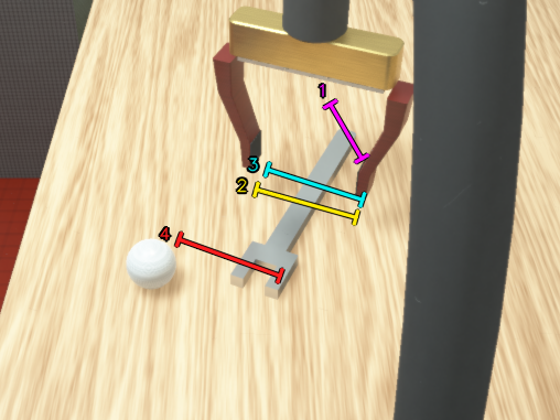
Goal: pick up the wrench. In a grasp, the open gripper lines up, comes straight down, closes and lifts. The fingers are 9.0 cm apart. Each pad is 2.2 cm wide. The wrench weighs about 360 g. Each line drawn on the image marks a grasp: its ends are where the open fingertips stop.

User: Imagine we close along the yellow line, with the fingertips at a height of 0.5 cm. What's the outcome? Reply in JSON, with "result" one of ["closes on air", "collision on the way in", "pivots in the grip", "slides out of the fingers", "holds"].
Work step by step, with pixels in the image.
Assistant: Open fingertips: [256, 189] and [356, 217]
Way in: clear.
The fingers overlap it by 0.6 cm from their tips.
Width at the pads: 1.7 cm
Once gripped, the pads press on it head-on.
Weight: about 360 g
Center of mass: [301, 210], 1.0 cm horizontally from the middle of where it's gripped
The pads can hold that.
Answer: {"result": "holds"}
